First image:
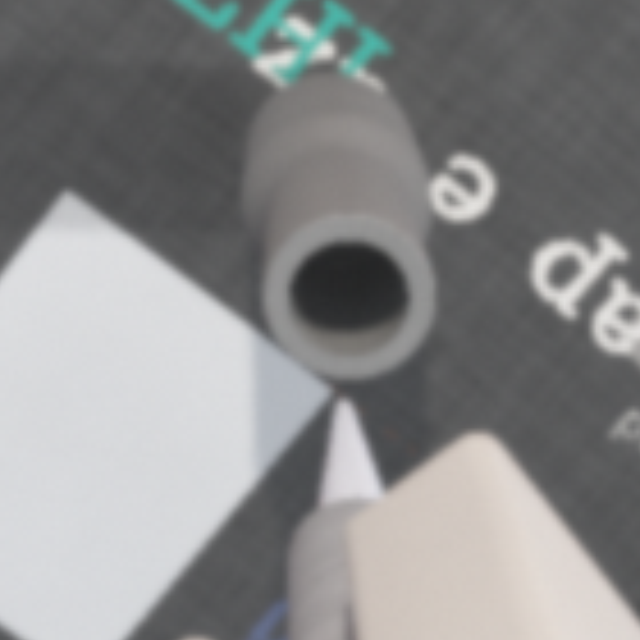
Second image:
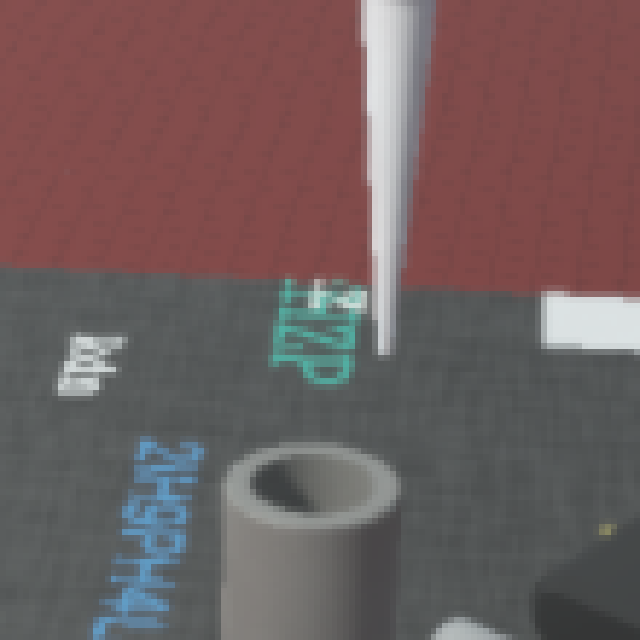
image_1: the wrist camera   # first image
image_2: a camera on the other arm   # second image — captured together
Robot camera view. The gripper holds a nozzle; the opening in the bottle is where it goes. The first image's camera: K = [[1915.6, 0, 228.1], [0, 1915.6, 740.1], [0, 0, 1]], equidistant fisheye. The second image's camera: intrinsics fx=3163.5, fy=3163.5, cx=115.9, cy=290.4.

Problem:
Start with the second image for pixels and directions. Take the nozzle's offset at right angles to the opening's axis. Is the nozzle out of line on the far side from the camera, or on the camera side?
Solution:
On the far side from the camera, 4.2 mm.

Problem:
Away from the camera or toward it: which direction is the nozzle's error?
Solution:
Away from the camera.

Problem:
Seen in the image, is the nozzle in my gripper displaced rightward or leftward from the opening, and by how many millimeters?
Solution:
Rightward, 7.3 mm

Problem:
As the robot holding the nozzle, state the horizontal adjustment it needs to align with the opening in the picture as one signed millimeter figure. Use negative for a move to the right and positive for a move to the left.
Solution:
+7.3 mm
